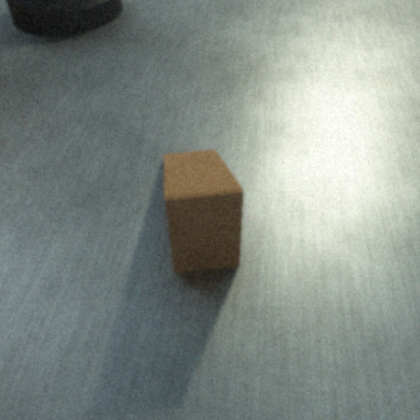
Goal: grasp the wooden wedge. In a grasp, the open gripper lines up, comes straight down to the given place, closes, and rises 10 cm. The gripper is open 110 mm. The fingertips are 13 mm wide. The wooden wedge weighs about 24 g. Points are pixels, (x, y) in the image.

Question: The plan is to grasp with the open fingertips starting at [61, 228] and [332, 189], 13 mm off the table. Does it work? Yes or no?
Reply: Yes
